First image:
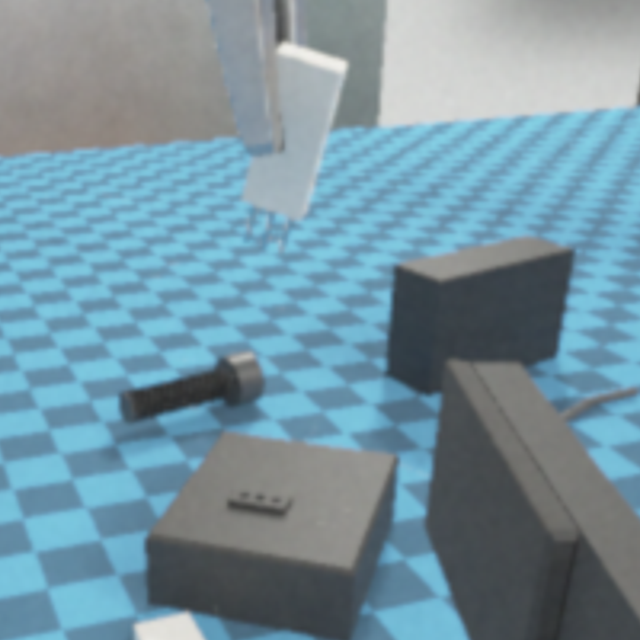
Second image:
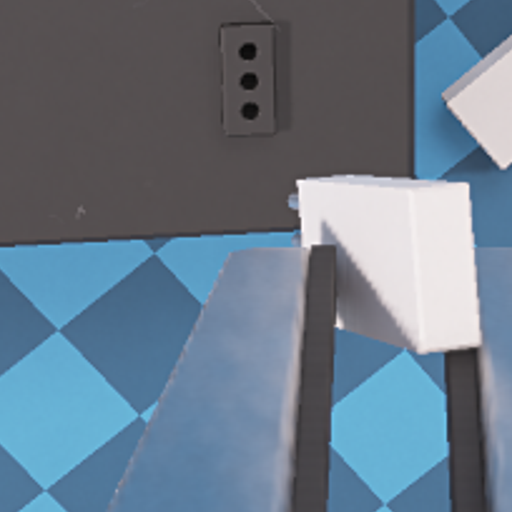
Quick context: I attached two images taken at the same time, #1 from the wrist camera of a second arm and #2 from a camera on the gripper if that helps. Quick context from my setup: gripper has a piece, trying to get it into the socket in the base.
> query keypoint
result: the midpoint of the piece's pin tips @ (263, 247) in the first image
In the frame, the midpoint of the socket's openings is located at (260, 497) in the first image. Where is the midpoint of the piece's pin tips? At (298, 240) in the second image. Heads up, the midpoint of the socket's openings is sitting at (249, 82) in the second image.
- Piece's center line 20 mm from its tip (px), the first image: (288, 149)
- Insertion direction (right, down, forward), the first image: [0.02, 0.88, 0.48]
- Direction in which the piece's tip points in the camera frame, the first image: [-0.17, 0.70, 0.69]
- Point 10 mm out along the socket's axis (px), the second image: (256, 105)
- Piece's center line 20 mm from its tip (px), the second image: (370, 254)
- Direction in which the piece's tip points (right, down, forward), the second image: [-0.32, -0.01, 0.95]
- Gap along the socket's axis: 54.5 mm
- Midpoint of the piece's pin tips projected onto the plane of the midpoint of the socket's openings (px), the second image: (249, 83)
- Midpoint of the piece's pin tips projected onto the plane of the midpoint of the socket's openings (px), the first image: (259, 497)

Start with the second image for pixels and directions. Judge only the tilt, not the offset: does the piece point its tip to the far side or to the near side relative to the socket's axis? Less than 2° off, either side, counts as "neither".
Far side

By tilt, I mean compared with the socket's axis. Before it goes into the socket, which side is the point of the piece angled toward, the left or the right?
It's angled toward the left.

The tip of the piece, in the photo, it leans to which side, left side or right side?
left

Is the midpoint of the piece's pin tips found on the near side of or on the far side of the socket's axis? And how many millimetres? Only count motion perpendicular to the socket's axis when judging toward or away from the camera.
0.1 mm to the far side
